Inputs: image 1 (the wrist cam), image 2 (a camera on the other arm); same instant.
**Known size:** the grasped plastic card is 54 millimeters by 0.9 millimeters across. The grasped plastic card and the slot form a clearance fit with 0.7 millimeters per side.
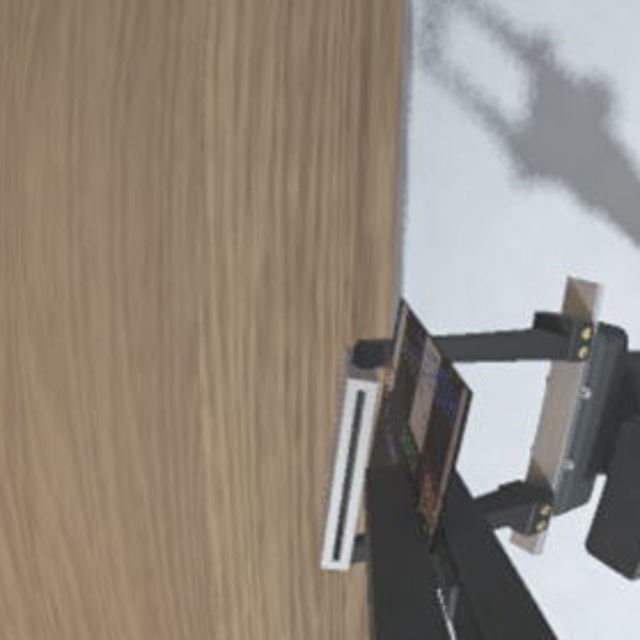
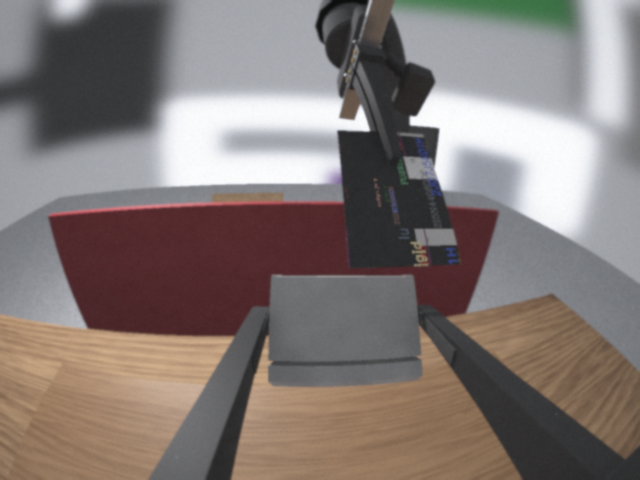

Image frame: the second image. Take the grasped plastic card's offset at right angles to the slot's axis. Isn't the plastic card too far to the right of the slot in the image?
Yes
